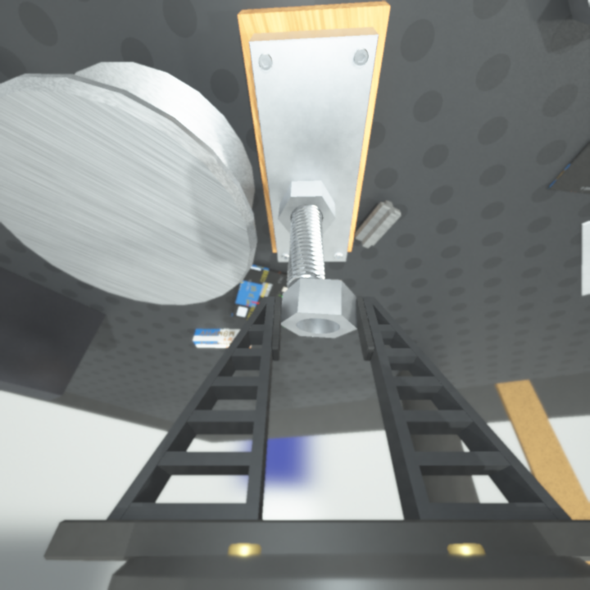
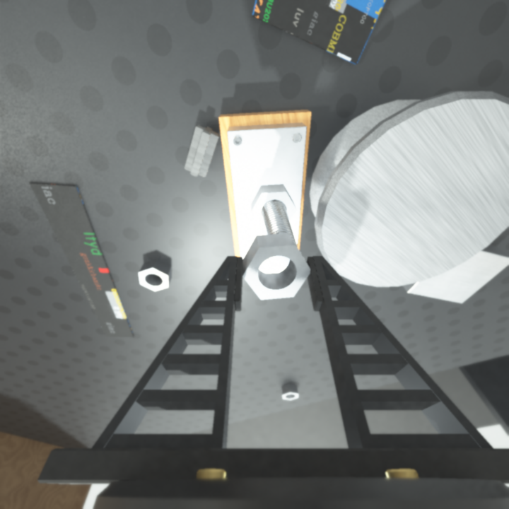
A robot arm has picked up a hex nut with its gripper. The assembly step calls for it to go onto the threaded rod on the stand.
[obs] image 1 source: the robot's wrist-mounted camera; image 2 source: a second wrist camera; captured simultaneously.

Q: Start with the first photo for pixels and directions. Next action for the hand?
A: Swing the hex nut's tail end 3 degrees right and 11 degrees toward the camera, pivoting on its leading end. Move the hex nut 5.5 mm left. Then push it straight on.
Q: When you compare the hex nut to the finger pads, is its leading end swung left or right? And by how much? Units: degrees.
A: Right, 5 degrees
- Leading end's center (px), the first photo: (319,294)
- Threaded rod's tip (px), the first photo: (305,288)
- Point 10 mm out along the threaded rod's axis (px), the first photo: (305,308)
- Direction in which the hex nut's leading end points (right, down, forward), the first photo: [0.08, -0.89, 0.44]
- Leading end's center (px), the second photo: (272,258)
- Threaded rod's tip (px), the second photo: (283,255)
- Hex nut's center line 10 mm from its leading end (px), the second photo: (276,269)
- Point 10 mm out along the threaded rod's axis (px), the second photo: (286,268)
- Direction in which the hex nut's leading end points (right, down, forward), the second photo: [-0.08, -0.44, 0.89]
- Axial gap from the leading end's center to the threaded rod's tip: 2.9 mm
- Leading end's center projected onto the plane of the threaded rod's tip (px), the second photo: (272,255)
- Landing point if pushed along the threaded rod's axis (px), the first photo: (319,288)
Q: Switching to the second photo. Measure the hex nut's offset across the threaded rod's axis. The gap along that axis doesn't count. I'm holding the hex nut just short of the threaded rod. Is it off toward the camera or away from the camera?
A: It's off toward the camera.
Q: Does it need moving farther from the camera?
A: Yes.
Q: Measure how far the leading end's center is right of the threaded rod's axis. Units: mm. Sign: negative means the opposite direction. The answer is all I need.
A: -5.4
